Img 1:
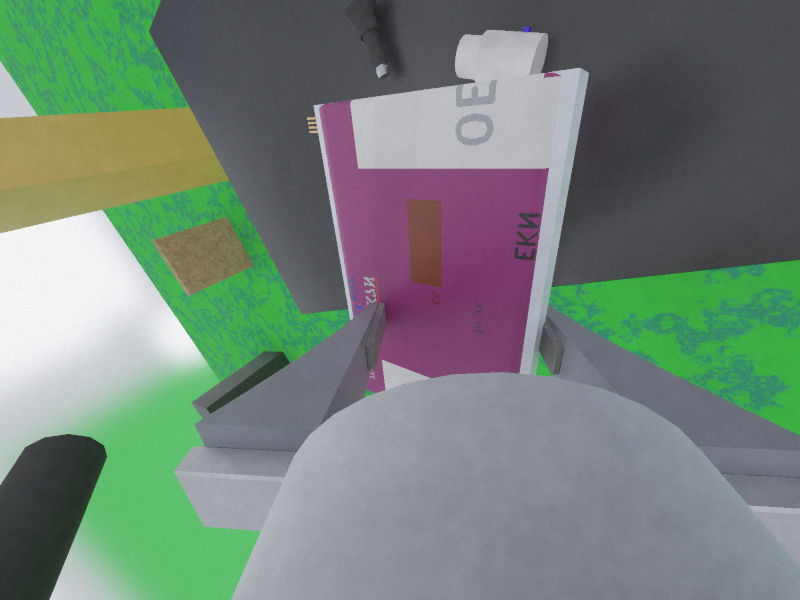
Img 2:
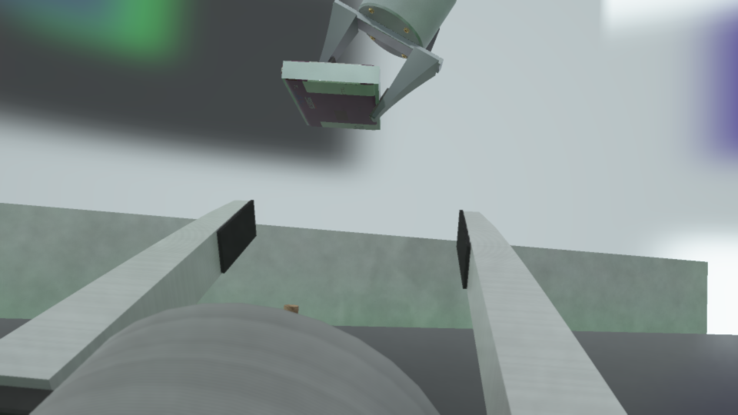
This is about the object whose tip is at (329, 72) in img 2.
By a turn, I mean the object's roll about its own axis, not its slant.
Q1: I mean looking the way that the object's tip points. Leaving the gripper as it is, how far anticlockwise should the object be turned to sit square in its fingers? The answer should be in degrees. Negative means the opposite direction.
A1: +28
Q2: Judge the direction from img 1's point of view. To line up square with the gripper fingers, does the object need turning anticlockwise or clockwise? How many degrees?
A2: 28° anticlockwise
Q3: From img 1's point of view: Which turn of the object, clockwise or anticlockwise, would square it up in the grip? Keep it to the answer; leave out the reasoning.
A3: anticlockwise
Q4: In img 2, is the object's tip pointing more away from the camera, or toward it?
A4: toward
